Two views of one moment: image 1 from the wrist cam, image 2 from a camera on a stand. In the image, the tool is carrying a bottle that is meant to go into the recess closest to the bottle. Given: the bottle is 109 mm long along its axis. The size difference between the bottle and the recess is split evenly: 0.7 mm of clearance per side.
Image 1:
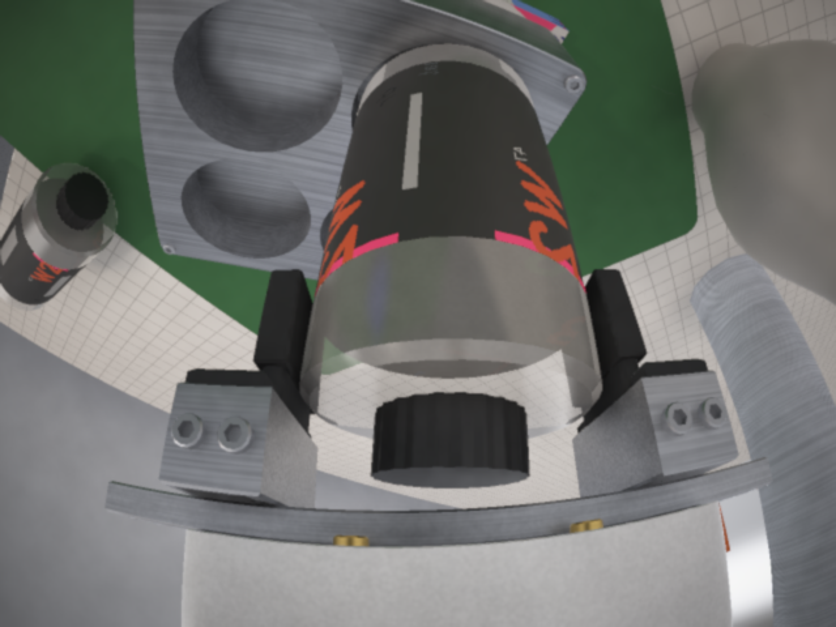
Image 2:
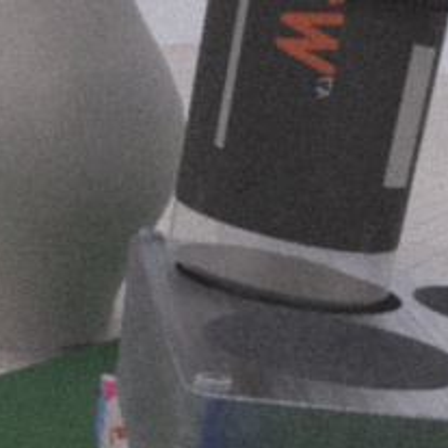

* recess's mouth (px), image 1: (438, 123)
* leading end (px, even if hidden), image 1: (446, 119)
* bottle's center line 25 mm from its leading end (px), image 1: (448, 166)
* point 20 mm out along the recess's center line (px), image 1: (441, 157)
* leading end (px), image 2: (278, 274)
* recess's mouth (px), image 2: (290, 283)
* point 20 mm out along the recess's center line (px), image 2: (302, 206)
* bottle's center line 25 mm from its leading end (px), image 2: (296, 179)
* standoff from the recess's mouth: 1.6 mm
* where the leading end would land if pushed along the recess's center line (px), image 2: (277, 280)
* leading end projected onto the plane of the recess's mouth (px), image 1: (446, 117)
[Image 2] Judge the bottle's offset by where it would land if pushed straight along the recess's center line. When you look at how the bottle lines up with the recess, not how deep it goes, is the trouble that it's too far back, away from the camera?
Yes
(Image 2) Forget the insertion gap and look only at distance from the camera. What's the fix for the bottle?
Move it toward the camera.
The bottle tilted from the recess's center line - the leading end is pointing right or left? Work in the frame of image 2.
left
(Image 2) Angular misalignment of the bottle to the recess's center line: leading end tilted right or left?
left
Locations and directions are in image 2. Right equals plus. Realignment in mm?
3.5 mm
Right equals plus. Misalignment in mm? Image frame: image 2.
-3.5 mm
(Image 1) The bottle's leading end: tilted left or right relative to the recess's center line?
right
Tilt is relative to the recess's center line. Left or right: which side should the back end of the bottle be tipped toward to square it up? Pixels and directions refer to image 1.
Right
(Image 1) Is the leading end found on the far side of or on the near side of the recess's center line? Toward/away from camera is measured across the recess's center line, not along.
near side
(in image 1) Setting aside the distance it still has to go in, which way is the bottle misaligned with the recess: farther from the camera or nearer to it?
Nearer
